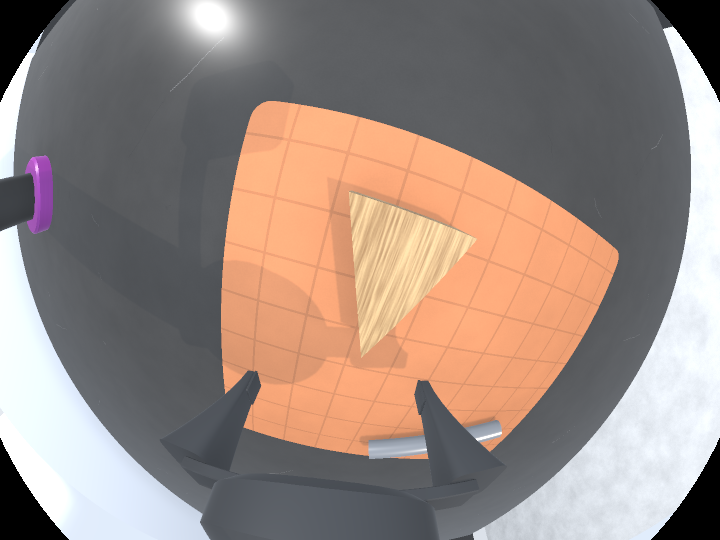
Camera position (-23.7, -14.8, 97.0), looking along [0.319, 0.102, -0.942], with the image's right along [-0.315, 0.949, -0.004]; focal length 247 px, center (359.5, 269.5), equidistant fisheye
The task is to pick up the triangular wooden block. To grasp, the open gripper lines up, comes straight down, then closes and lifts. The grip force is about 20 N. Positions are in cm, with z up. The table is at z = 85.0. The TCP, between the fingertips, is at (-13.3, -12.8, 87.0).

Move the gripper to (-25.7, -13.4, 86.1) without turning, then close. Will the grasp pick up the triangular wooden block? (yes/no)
no

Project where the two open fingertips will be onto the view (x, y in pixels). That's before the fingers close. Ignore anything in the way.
(300, 151) and (498, 168)
